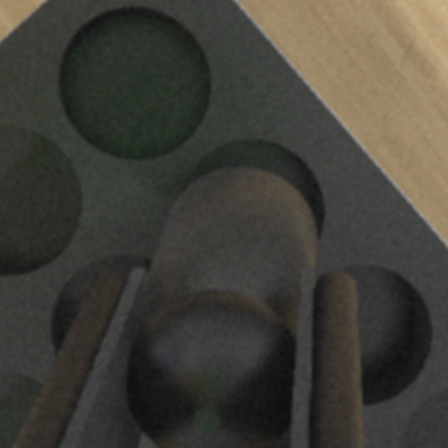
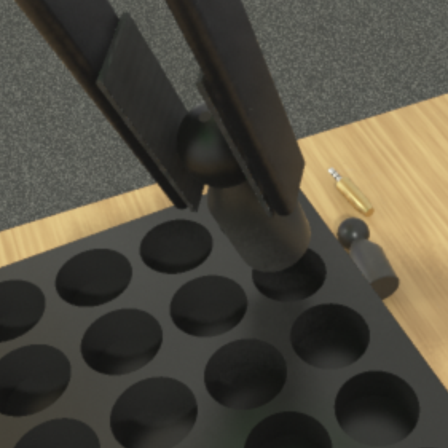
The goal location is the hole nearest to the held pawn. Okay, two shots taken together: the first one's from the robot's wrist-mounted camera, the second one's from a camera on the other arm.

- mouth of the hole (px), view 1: (252, 213)
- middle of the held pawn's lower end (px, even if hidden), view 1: (242, 238)
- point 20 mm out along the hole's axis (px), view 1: (264, 224)
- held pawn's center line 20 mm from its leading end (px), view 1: (230, 298)
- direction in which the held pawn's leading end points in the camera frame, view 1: [0.00, -0.38, 0.93]
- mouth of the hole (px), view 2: (289, 272)
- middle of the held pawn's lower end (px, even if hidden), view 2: (274, 238)
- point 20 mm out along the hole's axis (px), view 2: (285, 223)
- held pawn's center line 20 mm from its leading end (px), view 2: (251, 197)
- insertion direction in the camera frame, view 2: [-0.01, 0.56, 0.83]
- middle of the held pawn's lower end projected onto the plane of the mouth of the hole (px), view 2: (278, 276)
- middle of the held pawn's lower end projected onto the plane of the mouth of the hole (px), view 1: (234, 228)

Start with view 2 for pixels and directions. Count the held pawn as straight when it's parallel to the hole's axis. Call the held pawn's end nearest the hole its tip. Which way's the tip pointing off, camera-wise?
Away from the camera.

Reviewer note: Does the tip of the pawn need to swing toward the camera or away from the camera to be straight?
The tip needs to swing 12° toward the camera.

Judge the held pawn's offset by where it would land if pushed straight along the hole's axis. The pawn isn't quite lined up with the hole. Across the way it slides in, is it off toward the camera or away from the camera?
toward

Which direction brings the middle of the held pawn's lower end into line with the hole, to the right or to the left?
right

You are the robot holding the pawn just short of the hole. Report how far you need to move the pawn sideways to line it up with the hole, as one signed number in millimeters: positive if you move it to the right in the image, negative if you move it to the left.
+3.2 mm

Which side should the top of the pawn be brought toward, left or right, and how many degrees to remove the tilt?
Right, 13°

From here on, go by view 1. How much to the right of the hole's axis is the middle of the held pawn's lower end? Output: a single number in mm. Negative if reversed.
-2.6

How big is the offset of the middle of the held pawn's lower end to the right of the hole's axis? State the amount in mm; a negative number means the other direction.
-2.6
